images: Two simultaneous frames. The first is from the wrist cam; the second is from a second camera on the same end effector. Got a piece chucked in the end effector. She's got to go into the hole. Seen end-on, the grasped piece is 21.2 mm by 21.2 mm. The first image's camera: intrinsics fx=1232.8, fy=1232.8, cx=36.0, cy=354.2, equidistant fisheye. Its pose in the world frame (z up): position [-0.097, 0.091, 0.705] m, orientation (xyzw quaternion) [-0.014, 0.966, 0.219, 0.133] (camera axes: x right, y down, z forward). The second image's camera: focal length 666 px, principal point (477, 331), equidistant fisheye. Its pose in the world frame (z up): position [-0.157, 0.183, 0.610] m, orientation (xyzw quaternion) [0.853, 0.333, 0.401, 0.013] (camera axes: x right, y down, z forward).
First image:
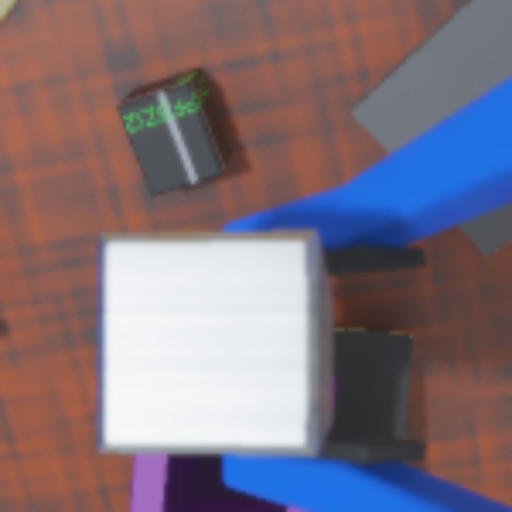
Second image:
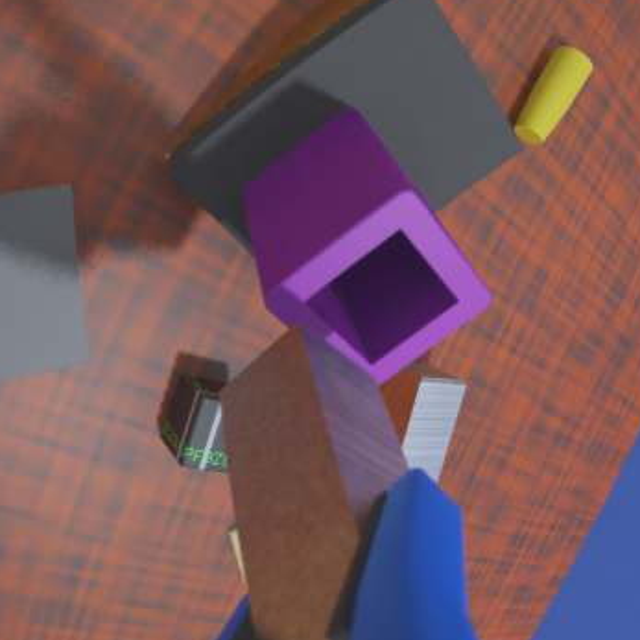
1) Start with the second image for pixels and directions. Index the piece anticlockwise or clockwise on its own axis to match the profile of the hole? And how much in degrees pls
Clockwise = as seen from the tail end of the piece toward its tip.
clockwise, 5 degrees

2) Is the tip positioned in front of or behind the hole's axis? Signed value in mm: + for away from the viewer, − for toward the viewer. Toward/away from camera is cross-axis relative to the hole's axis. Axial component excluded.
0

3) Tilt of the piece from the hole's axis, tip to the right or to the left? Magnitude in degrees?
right, 1 degree

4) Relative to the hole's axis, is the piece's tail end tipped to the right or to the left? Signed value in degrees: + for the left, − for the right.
1

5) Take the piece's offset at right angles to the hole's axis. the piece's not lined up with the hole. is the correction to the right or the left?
to the right

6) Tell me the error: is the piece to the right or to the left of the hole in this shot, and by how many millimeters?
To the left, 22 millimeters

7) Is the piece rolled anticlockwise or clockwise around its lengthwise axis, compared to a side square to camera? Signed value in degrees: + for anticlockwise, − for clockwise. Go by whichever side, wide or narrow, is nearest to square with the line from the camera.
35

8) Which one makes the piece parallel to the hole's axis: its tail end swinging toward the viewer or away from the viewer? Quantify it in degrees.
toward, 1 degree

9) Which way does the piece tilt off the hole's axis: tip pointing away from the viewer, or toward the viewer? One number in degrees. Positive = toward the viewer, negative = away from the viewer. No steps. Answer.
1
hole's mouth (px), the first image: (229, 463)
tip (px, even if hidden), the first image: (273, 360)
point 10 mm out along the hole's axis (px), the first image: (223, 467)
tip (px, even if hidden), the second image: (296, 380)
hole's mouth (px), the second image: (384, 301)
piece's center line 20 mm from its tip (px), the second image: (316, 458)
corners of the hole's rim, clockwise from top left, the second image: (303, 301), (400, 228), (459, 301), (371, 365)
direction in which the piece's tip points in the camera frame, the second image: [-0.35, -0.60, 0.72]
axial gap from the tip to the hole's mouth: 13 mm
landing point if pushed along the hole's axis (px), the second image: (286, 338)
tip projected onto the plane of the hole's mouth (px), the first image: (277, 360)

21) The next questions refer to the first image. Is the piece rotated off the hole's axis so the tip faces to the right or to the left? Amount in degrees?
0 degrees
